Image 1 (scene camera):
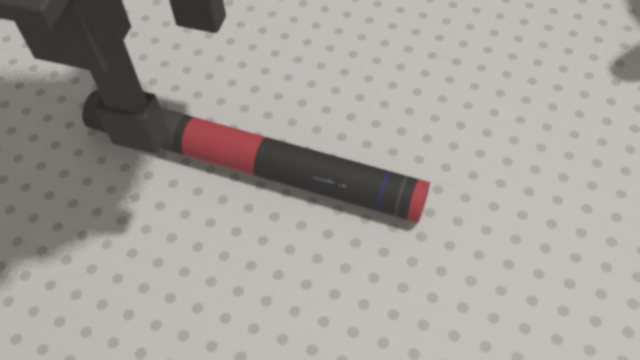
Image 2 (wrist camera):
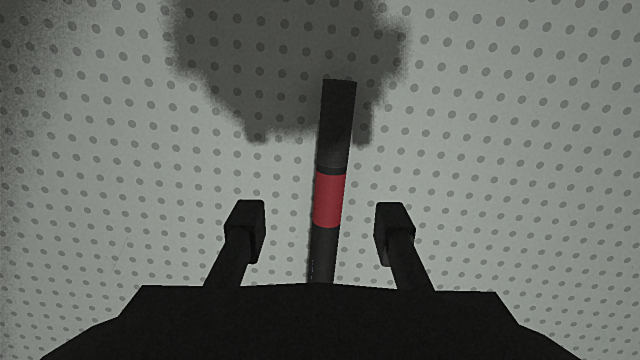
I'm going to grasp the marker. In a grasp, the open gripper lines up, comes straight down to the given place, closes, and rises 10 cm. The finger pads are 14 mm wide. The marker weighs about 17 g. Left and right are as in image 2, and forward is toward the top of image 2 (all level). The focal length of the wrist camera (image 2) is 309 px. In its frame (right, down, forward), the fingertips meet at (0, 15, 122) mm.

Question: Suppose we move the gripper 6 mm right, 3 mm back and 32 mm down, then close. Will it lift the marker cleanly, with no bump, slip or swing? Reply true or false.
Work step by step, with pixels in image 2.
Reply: Open fingertips: (289, 191) and (376, 193)
Their height above the table: 20 mm
Way in: clear.
Between the pads: nothing. They close 4 mm short of it.
Answer: false

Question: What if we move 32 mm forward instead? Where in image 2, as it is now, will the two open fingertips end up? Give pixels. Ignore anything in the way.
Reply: (259, 138) and (380, 141)

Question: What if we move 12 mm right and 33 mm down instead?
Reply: (300, 184) and (387, 186)

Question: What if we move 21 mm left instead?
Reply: (212, 216) and (321, 218)
